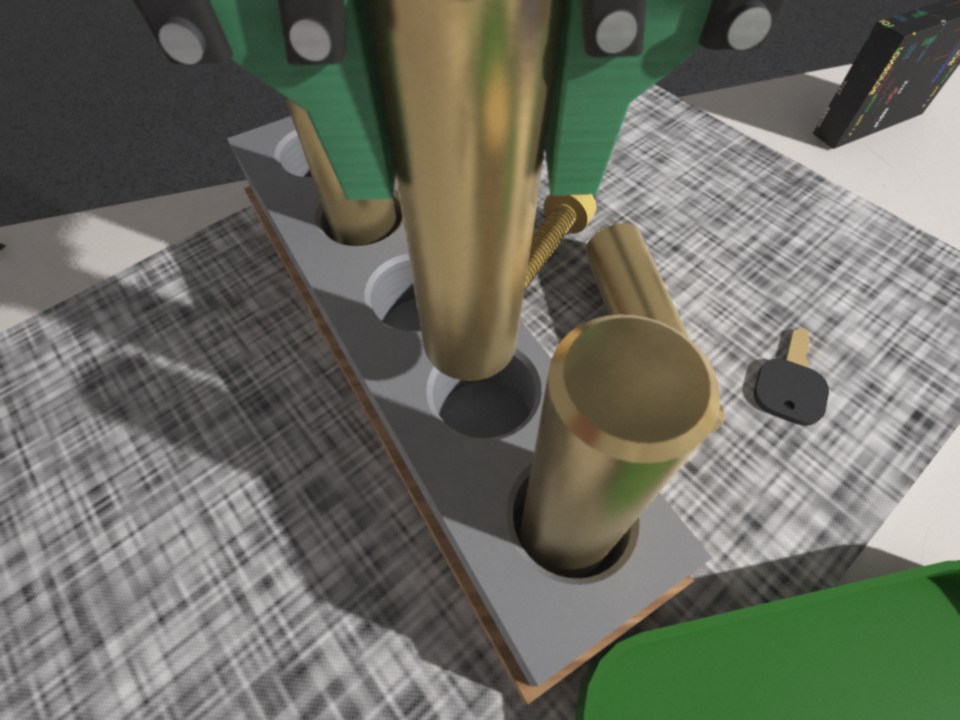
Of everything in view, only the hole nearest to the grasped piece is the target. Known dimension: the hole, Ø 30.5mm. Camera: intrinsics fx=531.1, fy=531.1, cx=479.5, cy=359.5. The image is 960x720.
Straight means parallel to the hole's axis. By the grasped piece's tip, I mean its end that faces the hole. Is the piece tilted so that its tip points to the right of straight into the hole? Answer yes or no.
no
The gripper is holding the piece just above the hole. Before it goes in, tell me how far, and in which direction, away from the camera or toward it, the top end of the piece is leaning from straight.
3 degrees, toward the camera
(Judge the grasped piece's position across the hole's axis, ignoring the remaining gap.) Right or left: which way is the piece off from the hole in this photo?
It's off to the left.
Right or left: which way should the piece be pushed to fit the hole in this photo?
It should be pushed to the right.
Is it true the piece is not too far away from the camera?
No
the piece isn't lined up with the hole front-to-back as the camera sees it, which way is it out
back, away from the camera
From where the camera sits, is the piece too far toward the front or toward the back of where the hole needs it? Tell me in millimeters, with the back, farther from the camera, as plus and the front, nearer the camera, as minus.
+3.7 mm
